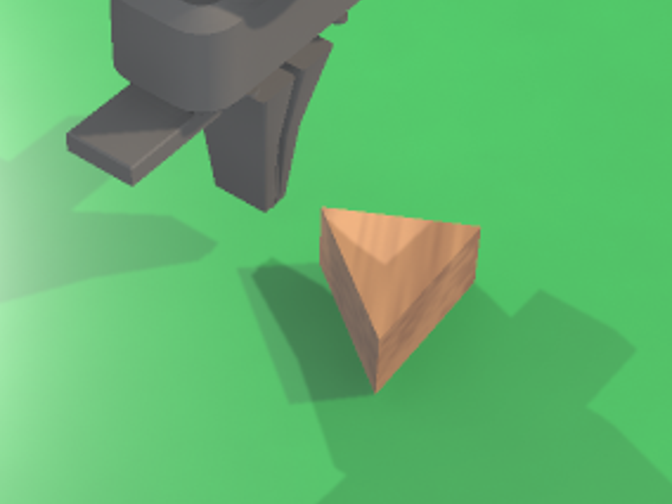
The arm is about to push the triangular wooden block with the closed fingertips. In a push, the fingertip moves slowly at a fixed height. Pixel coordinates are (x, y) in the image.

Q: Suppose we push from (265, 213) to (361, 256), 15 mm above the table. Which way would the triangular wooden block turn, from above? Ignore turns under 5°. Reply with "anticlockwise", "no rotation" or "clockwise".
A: clockwise
